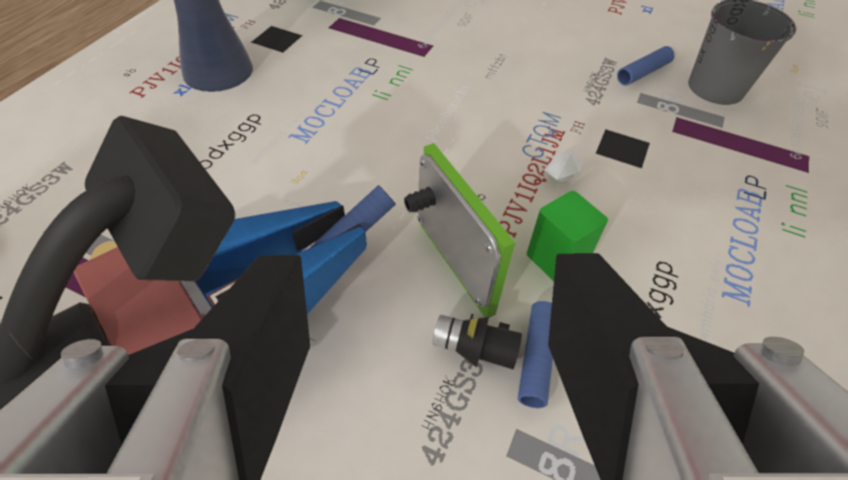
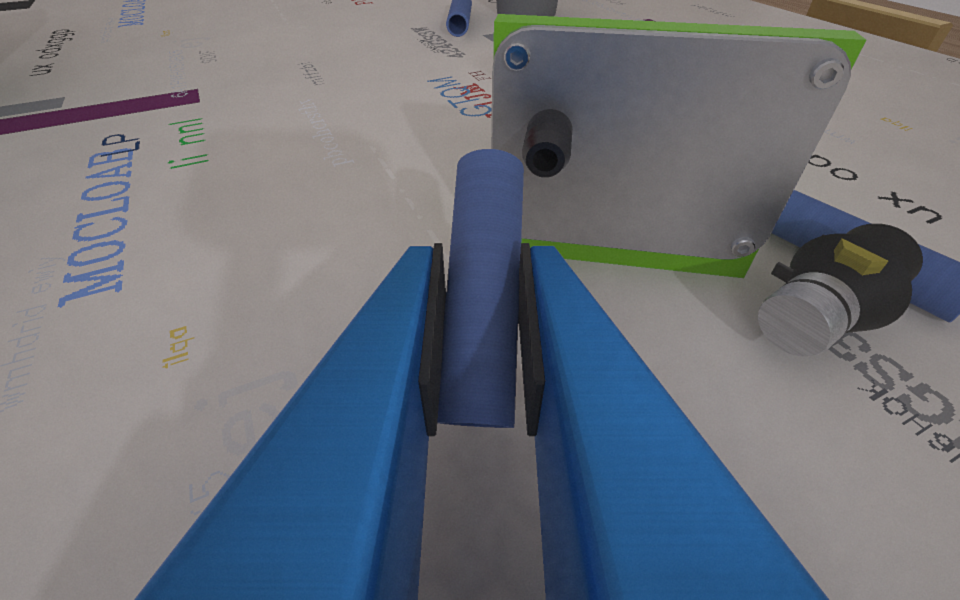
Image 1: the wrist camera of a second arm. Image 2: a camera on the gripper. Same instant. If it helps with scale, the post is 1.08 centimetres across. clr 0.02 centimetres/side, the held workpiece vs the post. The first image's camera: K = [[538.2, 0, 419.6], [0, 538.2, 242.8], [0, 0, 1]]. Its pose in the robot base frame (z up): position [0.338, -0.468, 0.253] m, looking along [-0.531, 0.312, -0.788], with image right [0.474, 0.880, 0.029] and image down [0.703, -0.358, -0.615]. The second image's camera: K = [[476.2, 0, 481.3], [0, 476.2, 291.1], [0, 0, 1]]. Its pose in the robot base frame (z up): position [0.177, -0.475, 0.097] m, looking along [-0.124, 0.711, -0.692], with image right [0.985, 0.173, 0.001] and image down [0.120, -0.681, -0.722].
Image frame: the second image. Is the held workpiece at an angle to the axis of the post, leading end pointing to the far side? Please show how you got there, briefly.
If it were straight, the held workpiece would be seen about 30° from end-on
It's seen about 57° from end-on
Its rear end leans 57 - 30 = 27° to the far side, so its leading end points to the near side
Answer: no
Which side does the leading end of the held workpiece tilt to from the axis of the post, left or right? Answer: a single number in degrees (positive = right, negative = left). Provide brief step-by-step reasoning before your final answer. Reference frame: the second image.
Leading end at (490, 167)
50 mm back along its center line: (475, 415)
If it were straight, that would be at (431, 354)
The difference has a component of 52.9 px right
At about 6.48 px/mm, that's 52.9 / 6.48 = 8.2 mm
Its rear end leans asin(8.2 / 50) = 9° that way, so its leading end points left
Answer: -9
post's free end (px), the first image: (407, 205)
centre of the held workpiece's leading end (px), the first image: (387, 194)
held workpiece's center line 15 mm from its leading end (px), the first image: (366, 213)
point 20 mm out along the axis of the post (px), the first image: (372, 218)
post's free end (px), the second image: (545, 160)
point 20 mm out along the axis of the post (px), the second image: (537, 212)
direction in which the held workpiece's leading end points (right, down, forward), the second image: [0.06, -0.95, 0.31]
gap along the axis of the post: 6.0 mm
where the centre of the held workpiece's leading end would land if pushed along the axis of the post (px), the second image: (494, 154)
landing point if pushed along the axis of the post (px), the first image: (397, 190)
